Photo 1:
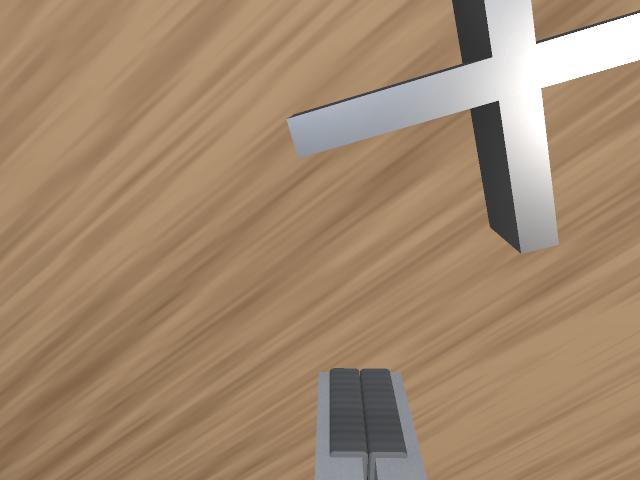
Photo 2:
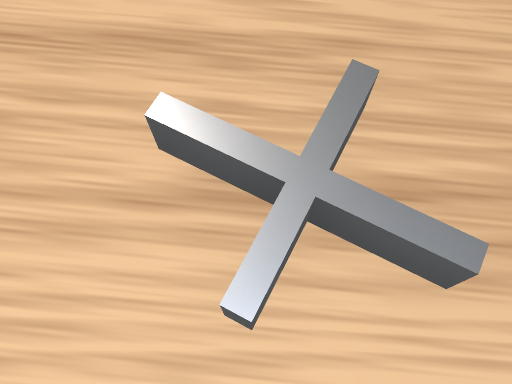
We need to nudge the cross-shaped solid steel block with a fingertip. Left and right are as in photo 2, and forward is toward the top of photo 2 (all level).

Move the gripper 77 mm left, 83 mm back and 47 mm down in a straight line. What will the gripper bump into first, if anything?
The cross-shaped solid steel block
